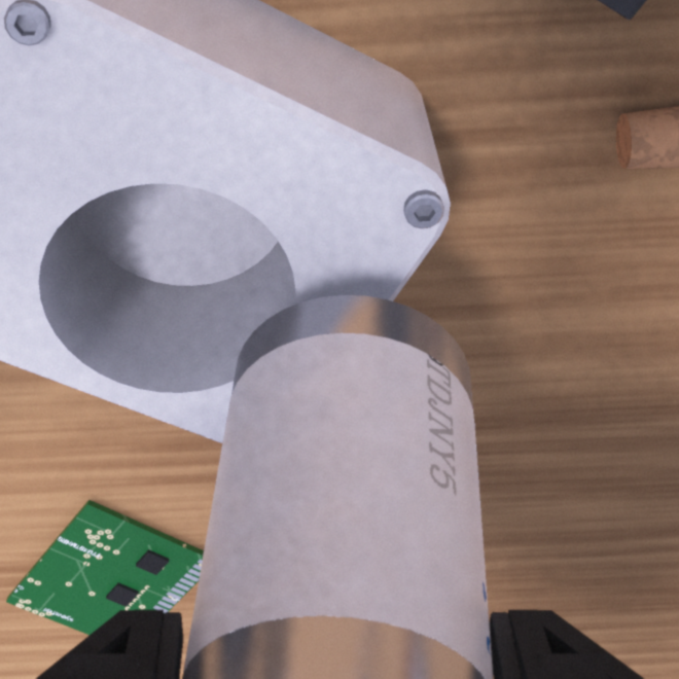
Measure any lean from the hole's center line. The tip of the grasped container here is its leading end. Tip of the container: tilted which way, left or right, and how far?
5° to the right
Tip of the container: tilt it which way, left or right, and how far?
5° to the left
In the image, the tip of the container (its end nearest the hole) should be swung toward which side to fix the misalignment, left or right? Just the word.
left
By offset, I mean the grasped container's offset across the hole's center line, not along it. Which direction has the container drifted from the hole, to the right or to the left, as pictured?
It has drifted to the right.
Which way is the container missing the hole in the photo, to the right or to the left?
It's missing it to the right.
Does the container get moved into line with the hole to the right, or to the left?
left
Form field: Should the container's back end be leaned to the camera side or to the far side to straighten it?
The back end should be leaned 5° to the camera side.
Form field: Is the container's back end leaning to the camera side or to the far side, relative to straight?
The back end leans 5° to the far side.
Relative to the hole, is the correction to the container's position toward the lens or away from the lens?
Toward the lens
